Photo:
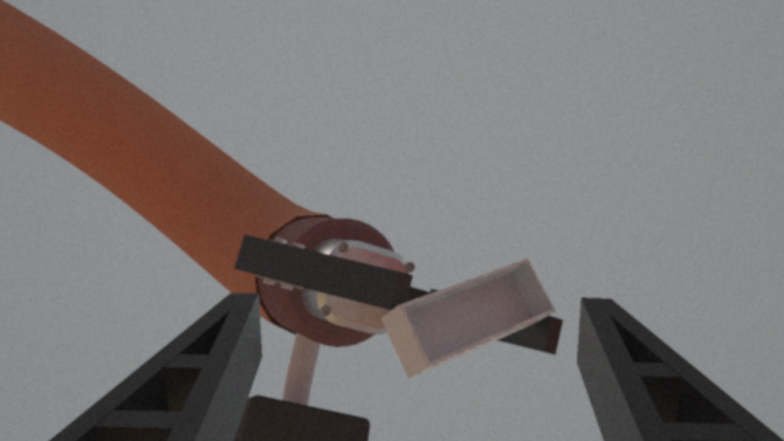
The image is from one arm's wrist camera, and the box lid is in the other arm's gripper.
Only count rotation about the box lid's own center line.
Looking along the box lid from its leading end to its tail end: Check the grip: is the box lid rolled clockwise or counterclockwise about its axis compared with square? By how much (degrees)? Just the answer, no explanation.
counterclockwise, 32°
